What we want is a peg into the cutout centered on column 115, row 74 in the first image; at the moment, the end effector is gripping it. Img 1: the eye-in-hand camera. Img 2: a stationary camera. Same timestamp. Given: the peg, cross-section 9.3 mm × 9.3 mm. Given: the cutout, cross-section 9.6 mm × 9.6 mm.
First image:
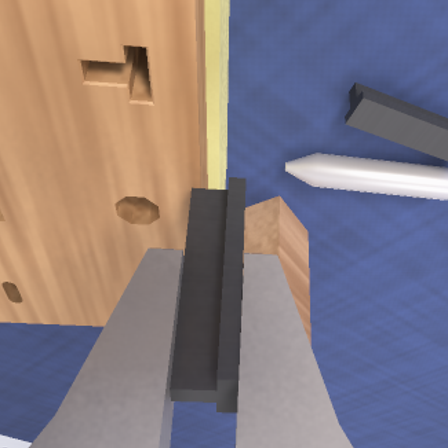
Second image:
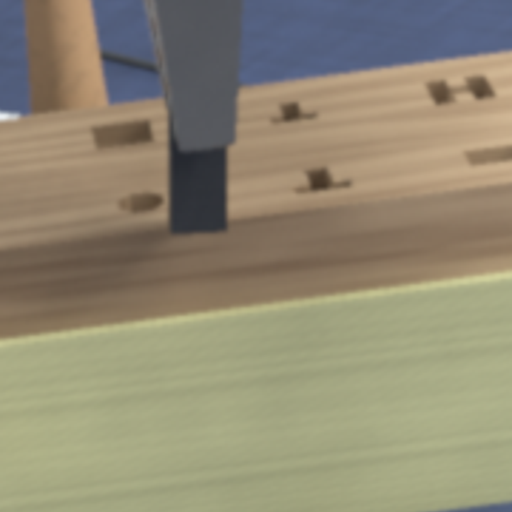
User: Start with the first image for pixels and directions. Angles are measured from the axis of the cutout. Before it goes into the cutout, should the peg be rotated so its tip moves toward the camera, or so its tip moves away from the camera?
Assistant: It should be rotated so its tip moves toward the camera.
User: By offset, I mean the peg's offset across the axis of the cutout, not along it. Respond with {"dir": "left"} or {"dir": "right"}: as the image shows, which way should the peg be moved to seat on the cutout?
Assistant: {"dir": "left"}
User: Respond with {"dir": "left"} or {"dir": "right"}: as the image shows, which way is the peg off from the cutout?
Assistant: {"dir": "right"}
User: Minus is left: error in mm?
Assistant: 18.3 mm
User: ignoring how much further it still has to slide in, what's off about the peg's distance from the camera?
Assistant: it's too far
